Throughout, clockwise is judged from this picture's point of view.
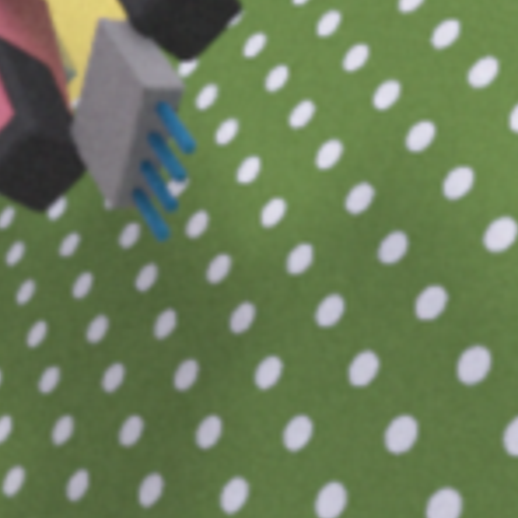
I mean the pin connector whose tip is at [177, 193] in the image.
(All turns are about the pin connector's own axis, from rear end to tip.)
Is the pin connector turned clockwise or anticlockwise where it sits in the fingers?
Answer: Anticlockwise

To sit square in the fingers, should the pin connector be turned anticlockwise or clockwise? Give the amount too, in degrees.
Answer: 30° clockwise
